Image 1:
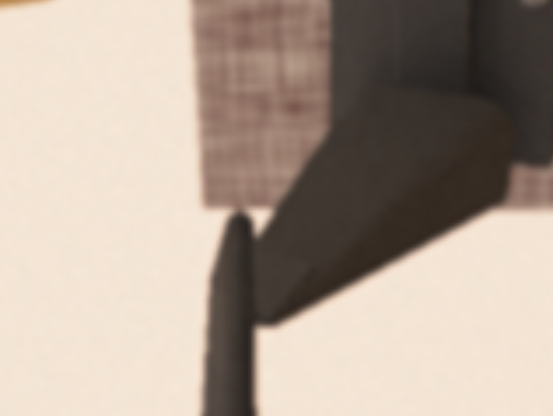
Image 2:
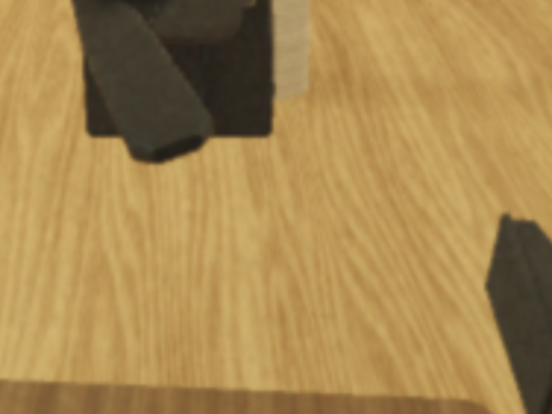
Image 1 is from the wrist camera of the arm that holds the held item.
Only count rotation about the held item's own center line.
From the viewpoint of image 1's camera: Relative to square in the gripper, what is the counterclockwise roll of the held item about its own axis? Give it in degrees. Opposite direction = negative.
-17
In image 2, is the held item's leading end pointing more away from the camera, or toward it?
toward
